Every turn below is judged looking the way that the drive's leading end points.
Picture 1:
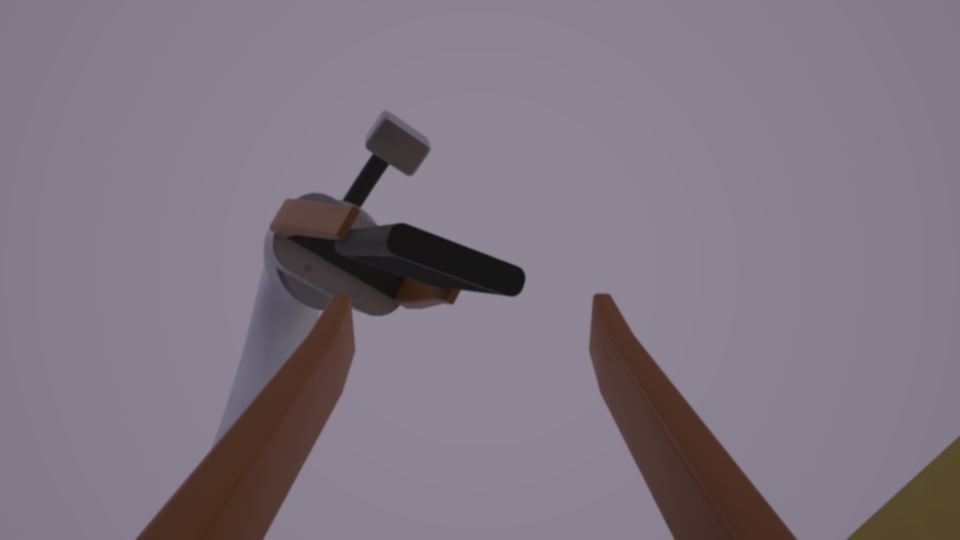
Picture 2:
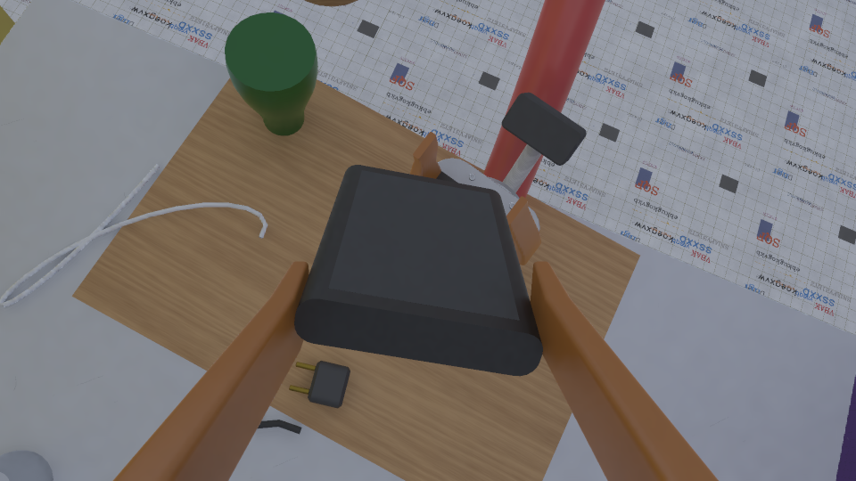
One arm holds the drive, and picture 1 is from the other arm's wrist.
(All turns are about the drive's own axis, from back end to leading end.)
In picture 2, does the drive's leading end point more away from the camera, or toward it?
Away
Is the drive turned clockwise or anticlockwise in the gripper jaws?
Clockwise
